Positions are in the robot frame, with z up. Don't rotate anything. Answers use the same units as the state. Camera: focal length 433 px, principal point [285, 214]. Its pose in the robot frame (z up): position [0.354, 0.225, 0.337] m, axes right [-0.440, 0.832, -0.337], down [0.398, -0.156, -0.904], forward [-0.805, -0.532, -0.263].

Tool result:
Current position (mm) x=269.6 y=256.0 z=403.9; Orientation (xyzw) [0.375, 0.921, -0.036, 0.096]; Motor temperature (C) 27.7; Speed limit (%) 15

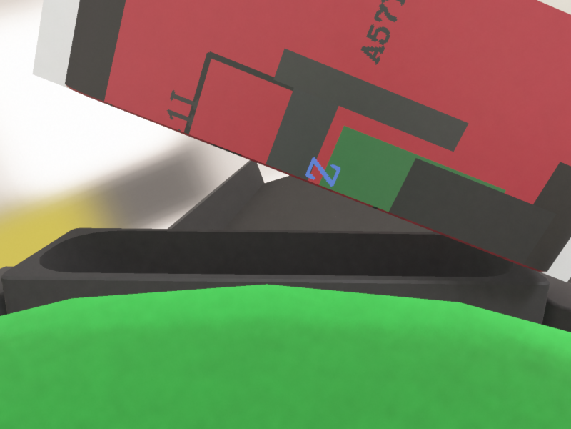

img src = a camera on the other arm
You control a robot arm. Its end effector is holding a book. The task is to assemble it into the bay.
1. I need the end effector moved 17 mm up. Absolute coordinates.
x=269.6 y=256.0 z=420.9
